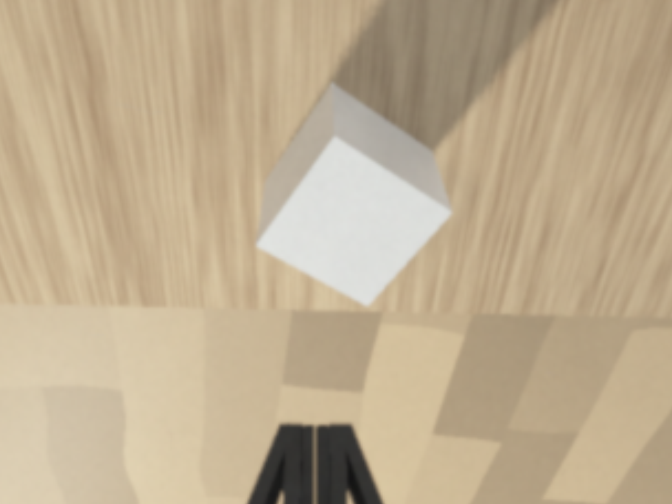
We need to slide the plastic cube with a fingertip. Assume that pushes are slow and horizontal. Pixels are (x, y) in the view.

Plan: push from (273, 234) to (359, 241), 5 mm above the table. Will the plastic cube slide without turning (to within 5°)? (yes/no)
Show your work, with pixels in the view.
In the view, it goes mostly right.
The center of mass is at (349, 195). Projected to the push's height, it's at (348, 173).
The push's line passes below the center of mass.
Pushing right, below the center of mass, turns it counterclockwise.
Answer: no
